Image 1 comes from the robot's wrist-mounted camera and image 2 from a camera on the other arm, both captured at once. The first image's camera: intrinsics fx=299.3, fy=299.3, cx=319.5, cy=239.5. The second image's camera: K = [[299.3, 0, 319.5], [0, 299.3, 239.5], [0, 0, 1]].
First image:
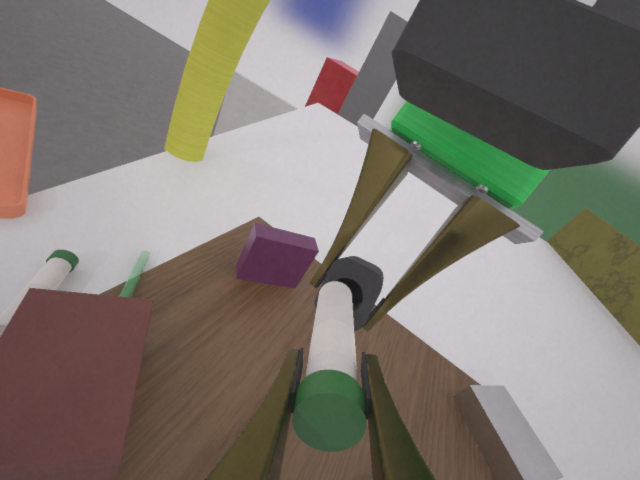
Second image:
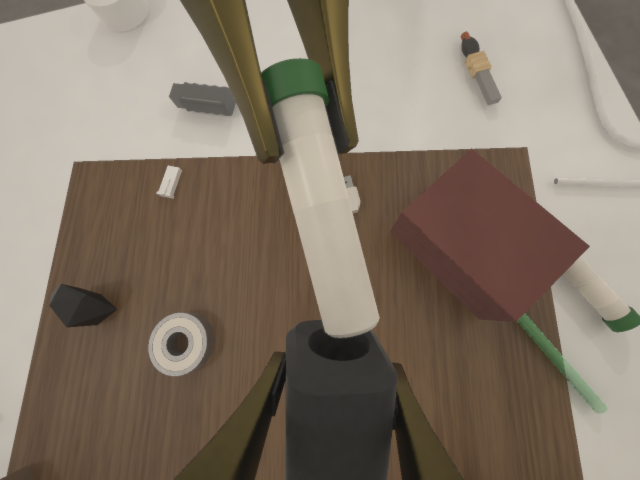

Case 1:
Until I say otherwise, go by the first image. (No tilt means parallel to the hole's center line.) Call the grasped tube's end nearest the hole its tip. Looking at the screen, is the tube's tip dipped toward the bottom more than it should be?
No

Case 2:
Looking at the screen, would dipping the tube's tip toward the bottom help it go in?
Yes
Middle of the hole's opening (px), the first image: [345, 295]
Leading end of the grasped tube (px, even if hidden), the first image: [335, 295]
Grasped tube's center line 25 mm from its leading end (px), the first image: [333, 327]
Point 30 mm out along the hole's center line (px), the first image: [333, 308]
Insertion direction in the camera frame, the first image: [0.22, 0.03, 0.97]
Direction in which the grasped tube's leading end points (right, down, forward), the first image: [0.07, -0.28, 0.96]
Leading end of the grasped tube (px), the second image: [352, 327]
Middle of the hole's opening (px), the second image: [338, 342]
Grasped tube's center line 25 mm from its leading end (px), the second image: [328, 233]
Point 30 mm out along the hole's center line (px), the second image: [344, 225]
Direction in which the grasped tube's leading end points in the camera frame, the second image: [0.25, 0.97, 0.02]
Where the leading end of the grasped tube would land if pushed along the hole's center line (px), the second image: [352, 338]
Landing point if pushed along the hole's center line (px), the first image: [336, 294]
